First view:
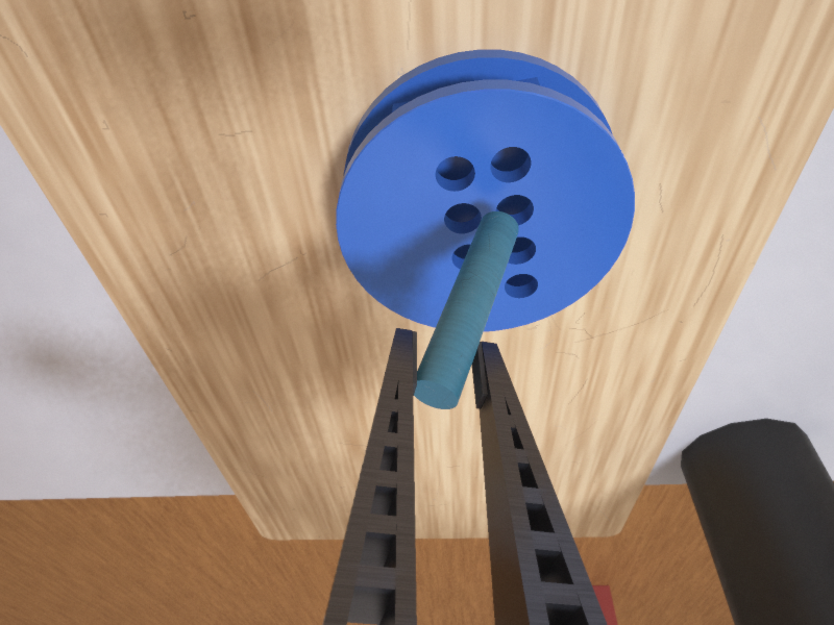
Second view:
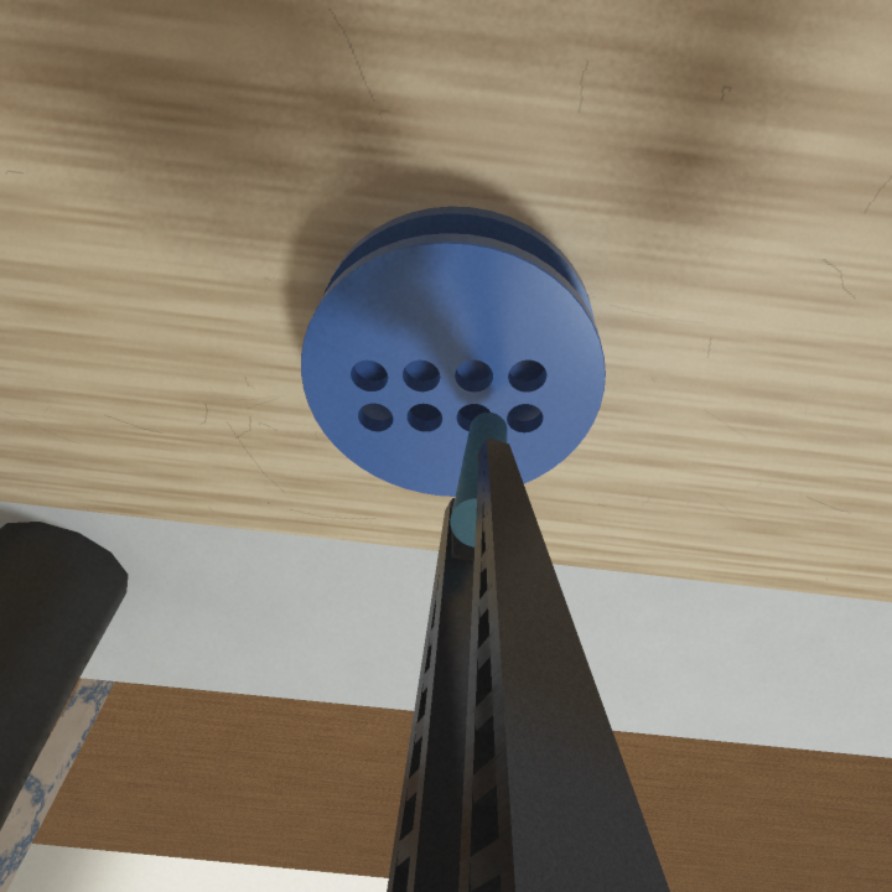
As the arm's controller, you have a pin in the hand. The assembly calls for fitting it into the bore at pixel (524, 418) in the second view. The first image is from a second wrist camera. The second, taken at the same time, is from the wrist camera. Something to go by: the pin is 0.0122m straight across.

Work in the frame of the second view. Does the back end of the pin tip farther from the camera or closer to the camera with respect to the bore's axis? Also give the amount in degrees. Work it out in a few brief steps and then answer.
If it were straight, the pin would be seen about 39° from end-on
It's seen about 19° from end-on
Its back end leans 39 - 19 = 20° closer to the camera, so its tip points farther from the camera
Answer: Closer, 20°
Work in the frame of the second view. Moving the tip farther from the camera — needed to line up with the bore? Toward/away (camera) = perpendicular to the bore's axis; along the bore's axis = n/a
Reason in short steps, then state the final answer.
The second view: tip at (488, 430), bore at (524, 418)
The first view: tip at (499, 226), bore at (510, 165)
Let g be the gap along the axis, d the offset away from the second view's camera, and s the offset to the right in the second view
s ≈ -12.2 mm
In the second view it looks 3.0 mm out along the axis: 0.61 g + 0.79 d + 0.04 s = 3.0
In the first view it looks -7.0 mm across the axis (right is positive): 1.0 d + 0.05 s = -7.0
Solving: g = 14.0 mm, d = -6.4 mm
Answer: Yes
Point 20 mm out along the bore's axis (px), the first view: (518, 201)
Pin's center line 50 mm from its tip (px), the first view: (450, 352)
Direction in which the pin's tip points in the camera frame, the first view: [0.34, -0.74, 0.58]
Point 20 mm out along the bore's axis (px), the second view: (527, 456)
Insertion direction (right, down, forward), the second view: [0.06, -0.65, 0.76]
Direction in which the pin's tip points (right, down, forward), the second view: [0.11, -0.35, 0.93]
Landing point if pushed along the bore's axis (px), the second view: (488, 404)
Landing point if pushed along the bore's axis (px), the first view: (495, 201)
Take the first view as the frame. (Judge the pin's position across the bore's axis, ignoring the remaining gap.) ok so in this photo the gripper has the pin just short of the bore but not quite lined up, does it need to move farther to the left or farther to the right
farther to the right
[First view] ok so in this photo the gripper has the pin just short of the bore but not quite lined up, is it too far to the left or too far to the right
too far to the left
